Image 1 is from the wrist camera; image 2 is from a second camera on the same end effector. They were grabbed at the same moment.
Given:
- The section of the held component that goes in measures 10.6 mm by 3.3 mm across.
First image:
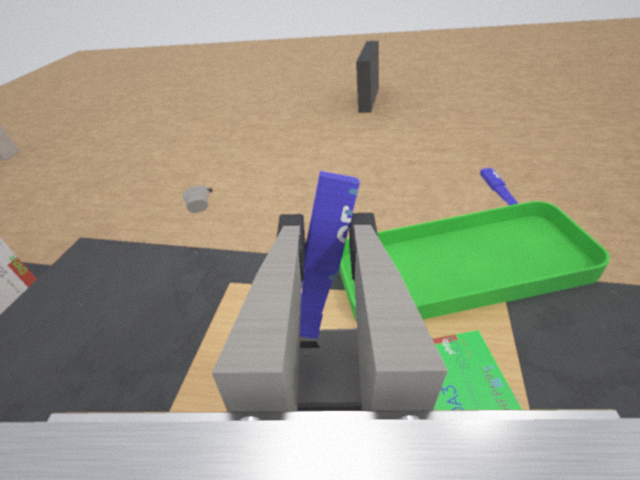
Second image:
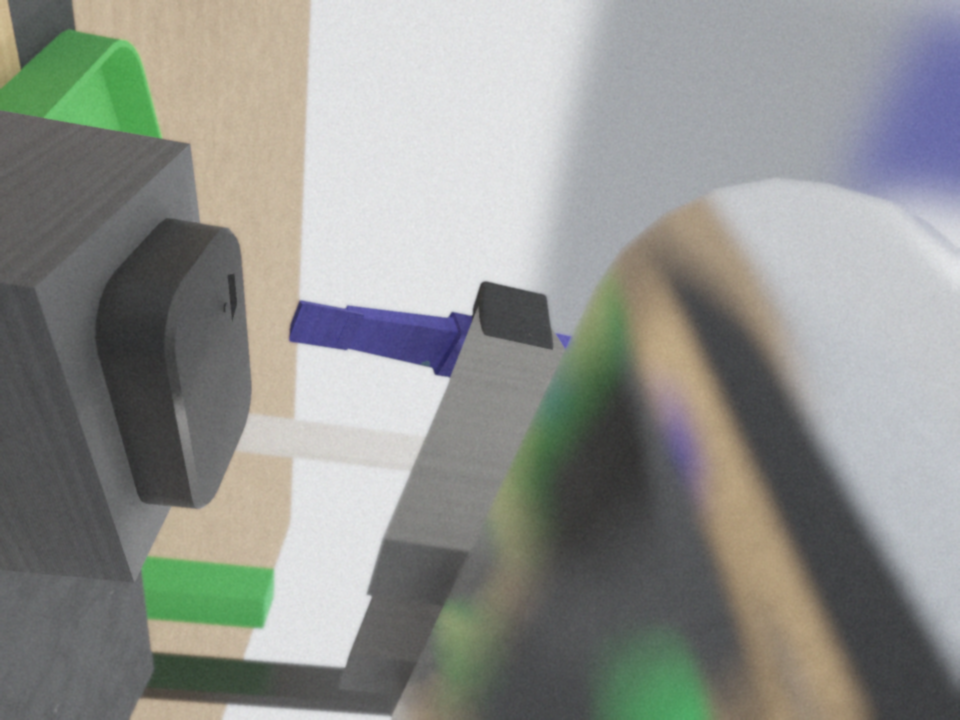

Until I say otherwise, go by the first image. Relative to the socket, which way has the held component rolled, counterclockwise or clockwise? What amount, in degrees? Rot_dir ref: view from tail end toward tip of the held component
3° counterclockwise
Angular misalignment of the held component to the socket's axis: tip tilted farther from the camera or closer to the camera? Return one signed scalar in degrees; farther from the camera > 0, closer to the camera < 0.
-15
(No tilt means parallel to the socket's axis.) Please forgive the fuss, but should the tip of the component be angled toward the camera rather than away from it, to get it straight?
No
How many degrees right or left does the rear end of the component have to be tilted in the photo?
20° left.
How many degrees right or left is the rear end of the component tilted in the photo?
20° right.
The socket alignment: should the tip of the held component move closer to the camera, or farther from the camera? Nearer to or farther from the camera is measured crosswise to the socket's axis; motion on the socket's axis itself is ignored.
Farther
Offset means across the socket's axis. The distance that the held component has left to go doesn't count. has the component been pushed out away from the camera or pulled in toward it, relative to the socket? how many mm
pulled in toward the camera, 4 mm
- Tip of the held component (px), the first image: (305, 334)
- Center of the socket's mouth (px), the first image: (308, 344)
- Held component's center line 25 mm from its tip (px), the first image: (316, 285)
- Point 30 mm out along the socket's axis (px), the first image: (298, 302)
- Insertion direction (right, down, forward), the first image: [0.11, 0.75, 0.66]
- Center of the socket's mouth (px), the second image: (232, 294)
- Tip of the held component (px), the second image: (294, 317)
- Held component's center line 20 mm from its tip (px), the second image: (387, 333)
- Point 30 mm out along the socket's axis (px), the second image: (382, 316)
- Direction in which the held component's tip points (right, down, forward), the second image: [-0.84, -0.14, -0.52]
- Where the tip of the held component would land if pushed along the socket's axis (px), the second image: (226, 307)
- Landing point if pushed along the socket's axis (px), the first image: (309, 351)
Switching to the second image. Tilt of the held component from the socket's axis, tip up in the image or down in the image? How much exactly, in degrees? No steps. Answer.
2° up
